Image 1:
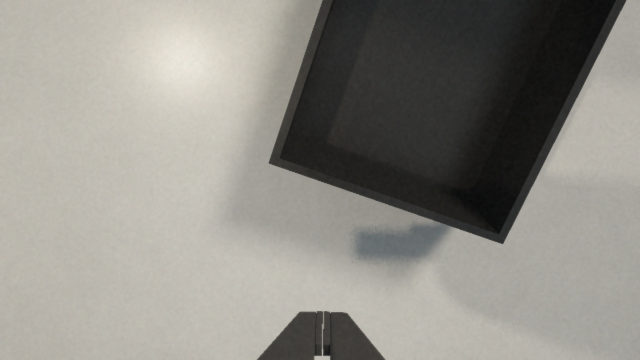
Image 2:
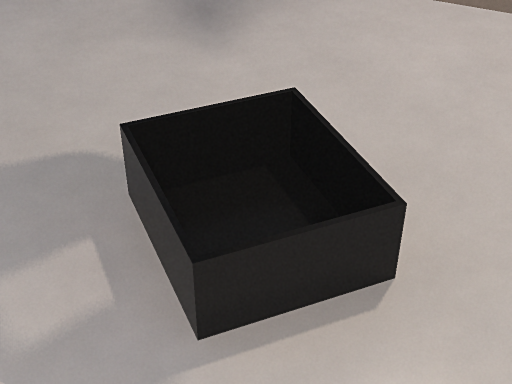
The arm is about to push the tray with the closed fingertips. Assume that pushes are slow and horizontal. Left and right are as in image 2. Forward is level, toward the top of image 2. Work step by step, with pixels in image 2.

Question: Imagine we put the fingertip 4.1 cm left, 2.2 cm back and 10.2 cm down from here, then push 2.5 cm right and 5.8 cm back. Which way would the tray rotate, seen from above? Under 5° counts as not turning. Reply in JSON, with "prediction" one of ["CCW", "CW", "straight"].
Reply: Center of mass: (252, 207)
Path: (166, 143) to (197, 195)
Looking along the push, its line passes 2.5 cm right of the center of mass.
Pushing on the right turns it counterclockwise.
Answer: {"prediction": "CCW"}
